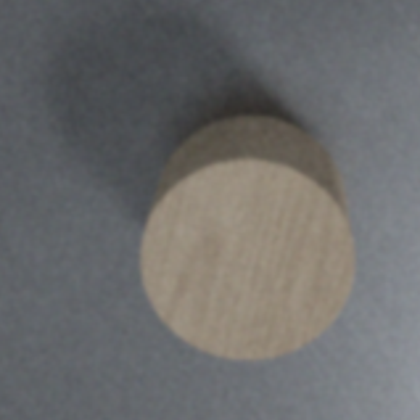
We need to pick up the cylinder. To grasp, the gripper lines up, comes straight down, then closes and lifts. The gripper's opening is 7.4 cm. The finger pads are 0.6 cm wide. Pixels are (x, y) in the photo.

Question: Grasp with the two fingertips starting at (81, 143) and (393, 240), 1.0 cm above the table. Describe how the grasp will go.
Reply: It's held firmly, and lifts cleanly.
